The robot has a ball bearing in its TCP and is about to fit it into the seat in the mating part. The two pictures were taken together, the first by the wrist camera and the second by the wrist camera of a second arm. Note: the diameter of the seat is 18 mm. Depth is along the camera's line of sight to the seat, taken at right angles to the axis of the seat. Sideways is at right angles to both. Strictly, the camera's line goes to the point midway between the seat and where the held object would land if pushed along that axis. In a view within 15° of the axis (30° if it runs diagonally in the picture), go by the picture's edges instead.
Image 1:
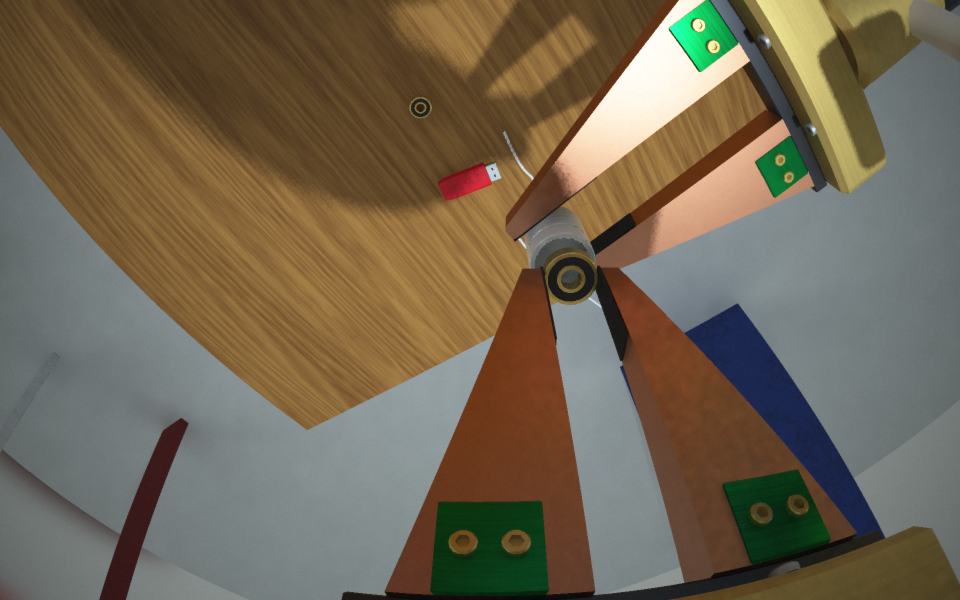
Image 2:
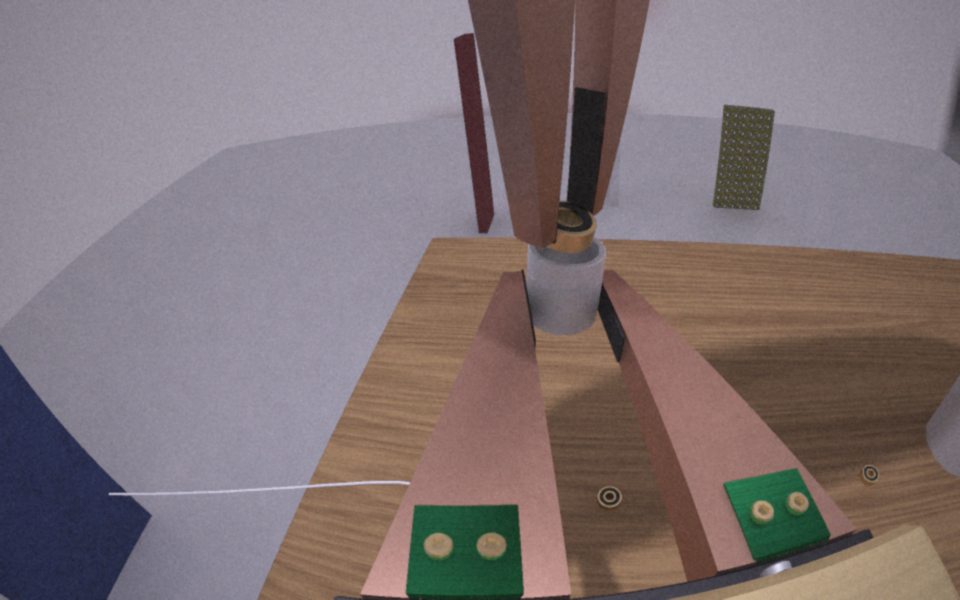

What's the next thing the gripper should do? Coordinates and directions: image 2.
Swing the ball bearing's back end 9 degrees to the left and 5 degrees further from the camera, pivoting on its leading end. Move the ball bearing 1.9 mm to the right. Then slide it straight in.
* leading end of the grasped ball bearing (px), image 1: (568, 273)
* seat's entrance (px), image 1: (562, 263)
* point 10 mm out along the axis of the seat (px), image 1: (567, 279)
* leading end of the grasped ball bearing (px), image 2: (561, 233)
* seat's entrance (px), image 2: (567, 246)
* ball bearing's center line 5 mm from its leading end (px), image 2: (565, 218)
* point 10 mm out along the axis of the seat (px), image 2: (570, 214)
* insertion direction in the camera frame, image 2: [0.02, 0.81, 0.58]
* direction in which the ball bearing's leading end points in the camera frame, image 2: [-0.12, 0.74, 0.66]
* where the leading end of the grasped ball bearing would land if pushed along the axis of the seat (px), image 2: (560, 246)
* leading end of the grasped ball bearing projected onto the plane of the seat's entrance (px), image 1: (566, 267)
